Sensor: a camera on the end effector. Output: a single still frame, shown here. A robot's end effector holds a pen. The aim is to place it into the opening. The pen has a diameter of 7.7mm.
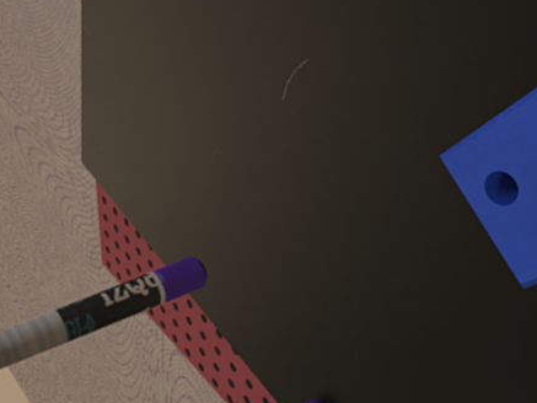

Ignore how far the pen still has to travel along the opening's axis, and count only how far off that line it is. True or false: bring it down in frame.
True
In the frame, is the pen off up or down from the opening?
up
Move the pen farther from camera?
No
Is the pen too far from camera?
Yes
